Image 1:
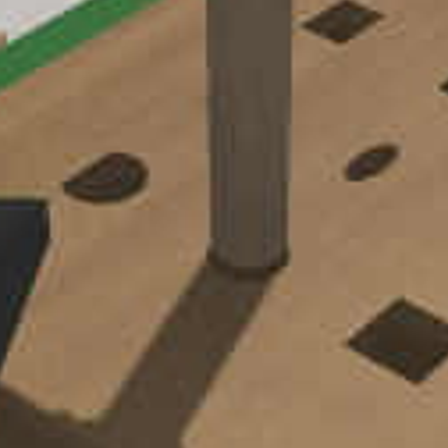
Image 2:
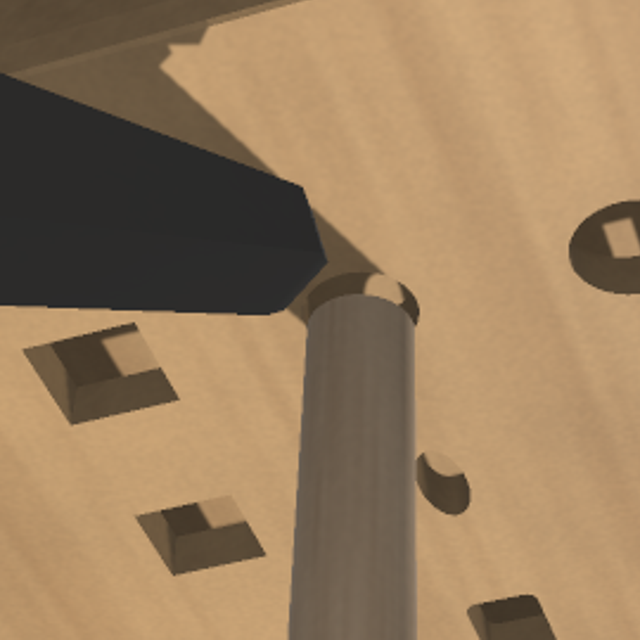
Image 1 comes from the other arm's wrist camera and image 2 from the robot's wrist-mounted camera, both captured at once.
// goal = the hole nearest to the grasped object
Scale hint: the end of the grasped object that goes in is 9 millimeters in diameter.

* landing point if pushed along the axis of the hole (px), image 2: (360, 314)
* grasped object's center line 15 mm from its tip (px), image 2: (356, 492)
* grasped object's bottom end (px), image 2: (360, 331)
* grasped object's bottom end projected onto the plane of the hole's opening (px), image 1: (249, 253)
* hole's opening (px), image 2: (360, 313)
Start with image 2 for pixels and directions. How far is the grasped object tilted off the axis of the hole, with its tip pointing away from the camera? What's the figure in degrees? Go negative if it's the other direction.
-1
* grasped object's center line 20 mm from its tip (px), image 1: (249, 101)
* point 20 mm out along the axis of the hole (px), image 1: (242, 113)
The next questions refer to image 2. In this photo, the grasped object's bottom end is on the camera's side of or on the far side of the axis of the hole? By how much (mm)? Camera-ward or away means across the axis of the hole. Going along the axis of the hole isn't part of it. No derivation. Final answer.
0 mm
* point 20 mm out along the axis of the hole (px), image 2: (364, 528)
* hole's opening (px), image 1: (248, 254)
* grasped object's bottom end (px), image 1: (249, 242)
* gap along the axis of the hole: 2 mm
